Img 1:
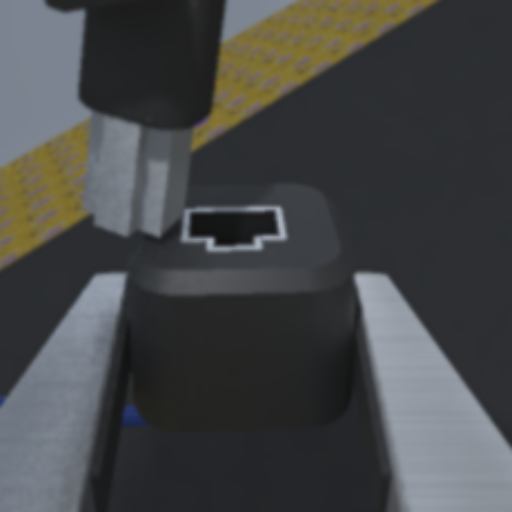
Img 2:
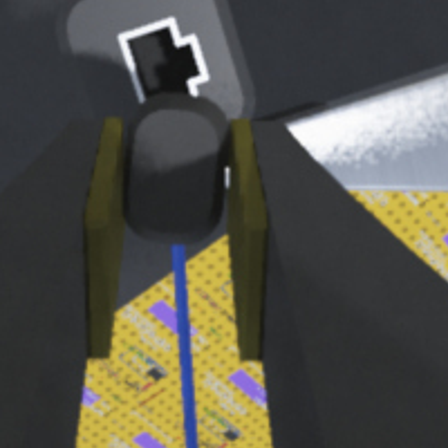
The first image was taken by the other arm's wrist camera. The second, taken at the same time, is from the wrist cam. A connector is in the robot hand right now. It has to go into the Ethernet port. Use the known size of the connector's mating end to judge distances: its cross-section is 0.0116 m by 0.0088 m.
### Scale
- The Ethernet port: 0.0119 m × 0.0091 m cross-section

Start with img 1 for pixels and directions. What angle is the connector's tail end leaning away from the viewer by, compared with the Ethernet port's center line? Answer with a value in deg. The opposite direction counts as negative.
-1
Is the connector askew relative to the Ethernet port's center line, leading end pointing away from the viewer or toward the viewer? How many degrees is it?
Away, 1°
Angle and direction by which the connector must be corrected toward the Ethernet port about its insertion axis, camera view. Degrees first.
24° counterclockwise
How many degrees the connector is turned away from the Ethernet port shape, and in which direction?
24° clockwise
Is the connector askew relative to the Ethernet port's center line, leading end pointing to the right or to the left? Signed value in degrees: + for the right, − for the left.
-8
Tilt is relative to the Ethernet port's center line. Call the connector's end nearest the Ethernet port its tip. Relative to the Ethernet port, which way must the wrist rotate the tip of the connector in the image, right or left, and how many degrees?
Right, 8 degrees
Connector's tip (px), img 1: (133, 213)
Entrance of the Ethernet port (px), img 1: (233, 223)
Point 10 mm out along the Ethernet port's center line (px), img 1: (232, 153)
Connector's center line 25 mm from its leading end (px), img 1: (152, 32)
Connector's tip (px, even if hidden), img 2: (185, 158)
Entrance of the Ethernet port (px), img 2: (159, 70)
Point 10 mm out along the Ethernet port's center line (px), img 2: (157, 76)
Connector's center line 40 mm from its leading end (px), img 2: (173, 171)
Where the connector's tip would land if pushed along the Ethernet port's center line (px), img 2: (185, 156)
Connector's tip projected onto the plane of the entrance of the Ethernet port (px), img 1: (133, 224)
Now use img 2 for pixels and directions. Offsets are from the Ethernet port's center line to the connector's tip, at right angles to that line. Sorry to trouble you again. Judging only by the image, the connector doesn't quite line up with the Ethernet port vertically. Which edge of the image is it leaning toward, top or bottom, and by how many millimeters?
Bottom, 13 mm
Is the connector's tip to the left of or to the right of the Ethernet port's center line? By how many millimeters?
Right, 4 mm
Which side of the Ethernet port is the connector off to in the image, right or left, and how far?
Right, 4 mm
